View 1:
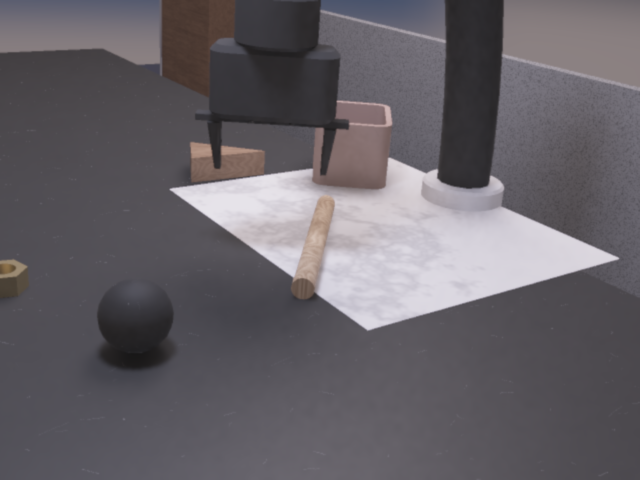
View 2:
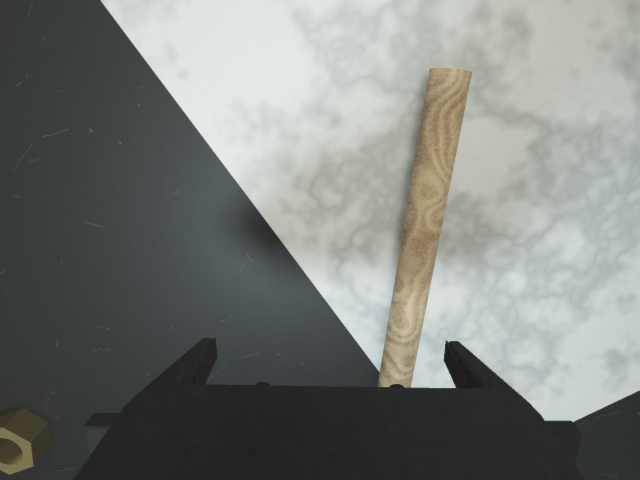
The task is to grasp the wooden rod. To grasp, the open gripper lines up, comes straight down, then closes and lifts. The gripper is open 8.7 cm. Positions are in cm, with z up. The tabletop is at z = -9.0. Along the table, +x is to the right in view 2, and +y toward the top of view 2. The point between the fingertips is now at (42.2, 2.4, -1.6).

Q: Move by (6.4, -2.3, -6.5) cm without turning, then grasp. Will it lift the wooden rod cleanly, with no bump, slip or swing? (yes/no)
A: yes

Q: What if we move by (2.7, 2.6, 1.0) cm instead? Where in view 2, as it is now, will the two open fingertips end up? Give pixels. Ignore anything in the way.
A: (282, 297) and (543, 299)

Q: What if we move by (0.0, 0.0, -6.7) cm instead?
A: (249, 278) and (411, 280)

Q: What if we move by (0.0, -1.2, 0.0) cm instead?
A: (218, 374) and (441, 377)
